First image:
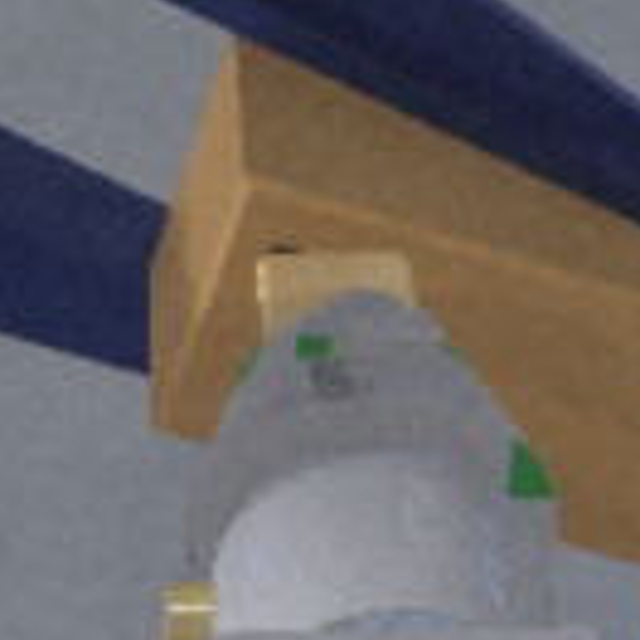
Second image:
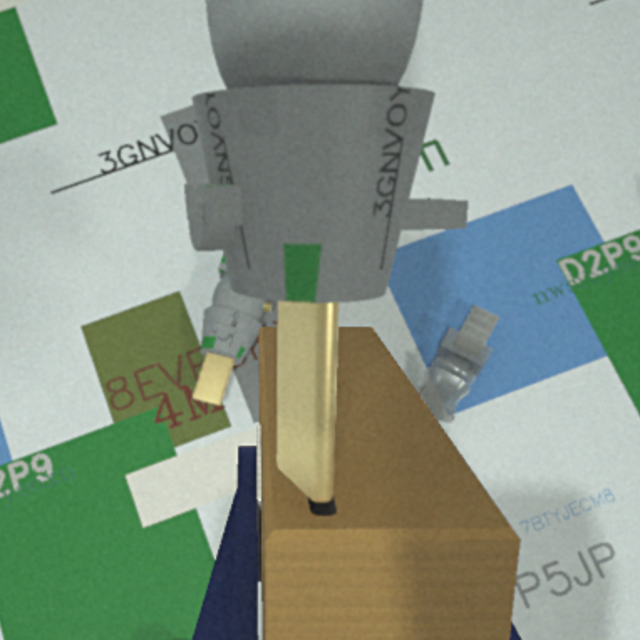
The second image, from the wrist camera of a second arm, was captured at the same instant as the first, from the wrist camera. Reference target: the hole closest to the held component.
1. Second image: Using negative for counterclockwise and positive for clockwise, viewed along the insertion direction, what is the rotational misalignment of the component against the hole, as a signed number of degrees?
-18°
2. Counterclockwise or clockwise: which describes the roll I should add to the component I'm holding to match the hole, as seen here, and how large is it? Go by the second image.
Clockwise, 18°.
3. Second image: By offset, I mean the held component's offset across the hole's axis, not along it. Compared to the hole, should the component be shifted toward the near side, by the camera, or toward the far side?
Toward the far side, 1.5 mm.
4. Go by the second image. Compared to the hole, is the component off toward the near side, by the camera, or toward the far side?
Toward the near side, 1.5 mm.
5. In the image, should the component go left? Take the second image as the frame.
No
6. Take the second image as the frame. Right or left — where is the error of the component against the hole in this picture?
Left
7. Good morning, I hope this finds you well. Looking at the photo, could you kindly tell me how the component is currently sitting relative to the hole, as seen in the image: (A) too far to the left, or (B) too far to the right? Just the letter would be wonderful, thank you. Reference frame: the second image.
A
